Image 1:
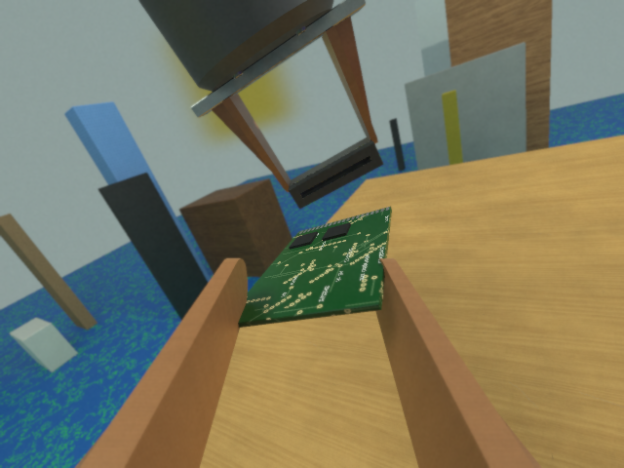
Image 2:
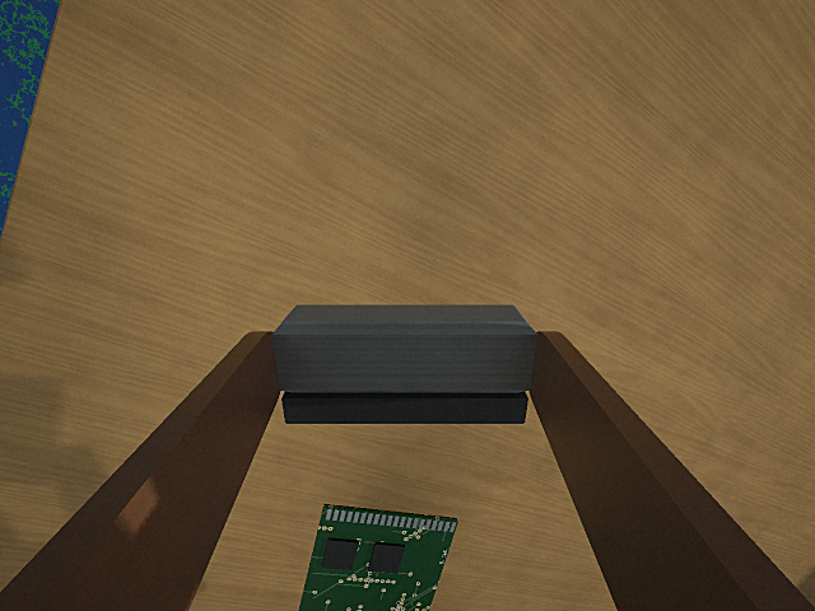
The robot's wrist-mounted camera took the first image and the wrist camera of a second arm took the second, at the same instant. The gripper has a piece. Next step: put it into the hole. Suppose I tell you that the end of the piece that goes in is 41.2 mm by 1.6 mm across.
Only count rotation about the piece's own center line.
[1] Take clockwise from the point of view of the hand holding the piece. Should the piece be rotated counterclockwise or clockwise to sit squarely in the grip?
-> Clockwise
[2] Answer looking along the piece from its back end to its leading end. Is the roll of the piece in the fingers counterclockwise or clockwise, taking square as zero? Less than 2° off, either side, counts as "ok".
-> Counterclockwise
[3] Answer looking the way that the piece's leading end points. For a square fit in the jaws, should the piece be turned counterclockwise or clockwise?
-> Clockwise
